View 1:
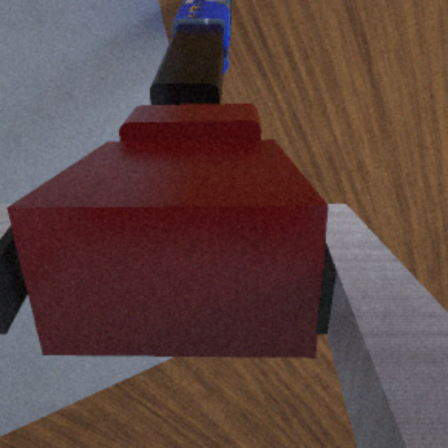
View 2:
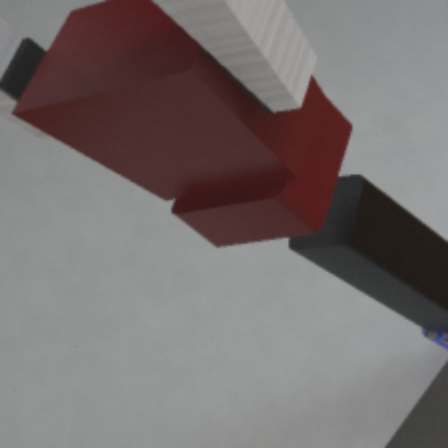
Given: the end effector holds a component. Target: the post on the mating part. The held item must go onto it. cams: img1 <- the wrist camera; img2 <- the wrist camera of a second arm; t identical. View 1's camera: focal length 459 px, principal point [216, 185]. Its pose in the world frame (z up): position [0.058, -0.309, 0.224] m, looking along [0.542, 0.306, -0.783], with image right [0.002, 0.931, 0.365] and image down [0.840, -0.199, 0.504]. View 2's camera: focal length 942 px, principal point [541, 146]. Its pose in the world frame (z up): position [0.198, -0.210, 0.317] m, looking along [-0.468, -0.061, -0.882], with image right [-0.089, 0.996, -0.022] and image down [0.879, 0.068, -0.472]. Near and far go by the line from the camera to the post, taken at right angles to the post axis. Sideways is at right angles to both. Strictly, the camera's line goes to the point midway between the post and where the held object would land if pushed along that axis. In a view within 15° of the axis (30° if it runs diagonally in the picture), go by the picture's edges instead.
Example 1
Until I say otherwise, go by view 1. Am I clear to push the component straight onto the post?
Not yet. Swing the component's tail end 8.1° away from the camera, pivoting on its leading end. Shift the component 5 mm left and 2 mm toward the camera. Then push it straight on.
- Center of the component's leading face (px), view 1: [197, 163]
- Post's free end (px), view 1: [185, 115]
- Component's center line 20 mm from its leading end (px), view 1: [189, 199]
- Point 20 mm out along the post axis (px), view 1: [177, 150]
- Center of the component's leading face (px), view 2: [284, 184]
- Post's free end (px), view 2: [325, 212]
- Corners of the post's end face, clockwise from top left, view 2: [302, 181], [365, 172], [350, 244], [286, 251]
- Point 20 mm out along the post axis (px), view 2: [272, 175]
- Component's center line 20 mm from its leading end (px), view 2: [226, 130]
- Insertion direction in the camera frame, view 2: [0.42, 0.46, 0.78]
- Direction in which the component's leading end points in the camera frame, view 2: [0.40, 0.58, 0.71]
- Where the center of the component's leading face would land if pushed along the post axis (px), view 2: [339, 221]
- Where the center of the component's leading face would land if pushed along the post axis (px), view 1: [202, 126]
